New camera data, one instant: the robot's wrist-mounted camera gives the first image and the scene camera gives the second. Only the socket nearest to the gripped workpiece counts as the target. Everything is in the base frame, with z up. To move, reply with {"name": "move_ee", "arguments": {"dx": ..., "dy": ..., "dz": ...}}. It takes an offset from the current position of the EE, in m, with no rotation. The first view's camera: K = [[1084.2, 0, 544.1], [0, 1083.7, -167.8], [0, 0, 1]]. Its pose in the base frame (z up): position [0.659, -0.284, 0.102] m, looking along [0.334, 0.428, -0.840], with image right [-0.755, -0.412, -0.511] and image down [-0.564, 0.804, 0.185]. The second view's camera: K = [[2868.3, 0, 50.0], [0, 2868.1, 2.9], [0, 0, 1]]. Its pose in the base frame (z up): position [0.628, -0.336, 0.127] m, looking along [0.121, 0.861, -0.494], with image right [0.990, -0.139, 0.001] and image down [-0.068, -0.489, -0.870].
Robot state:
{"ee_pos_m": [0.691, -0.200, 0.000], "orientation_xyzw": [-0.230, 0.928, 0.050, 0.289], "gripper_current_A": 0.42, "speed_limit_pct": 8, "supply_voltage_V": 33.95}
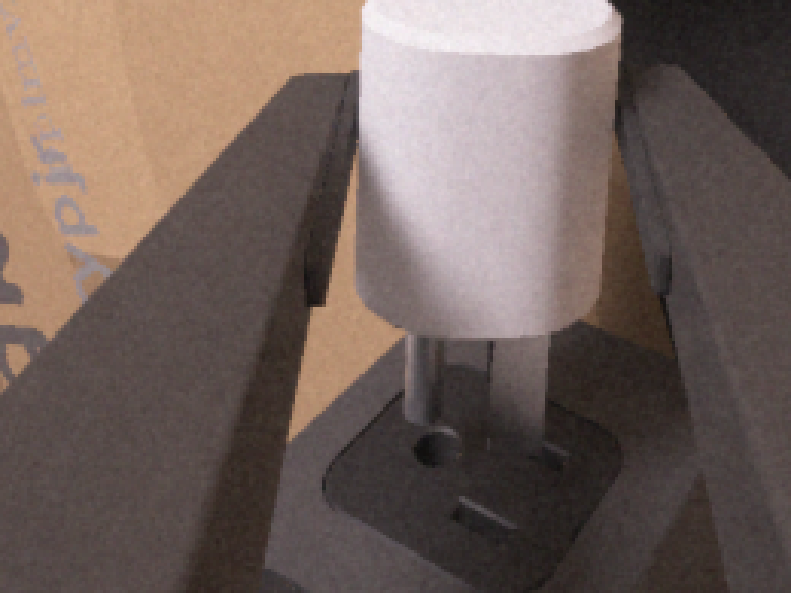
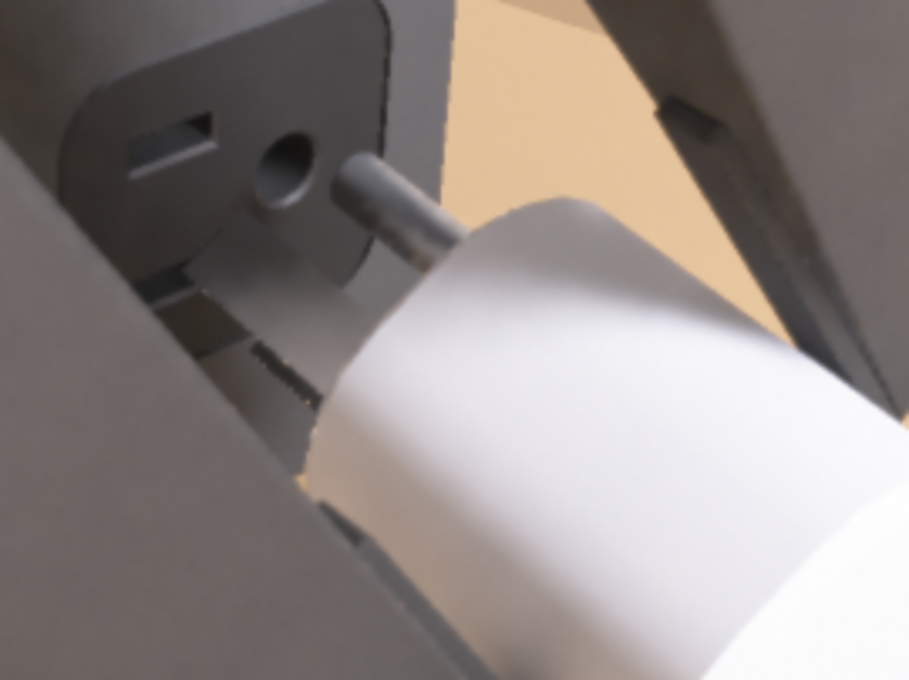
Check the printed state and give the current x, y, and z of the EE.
[0.691, -0.200, 0.000]
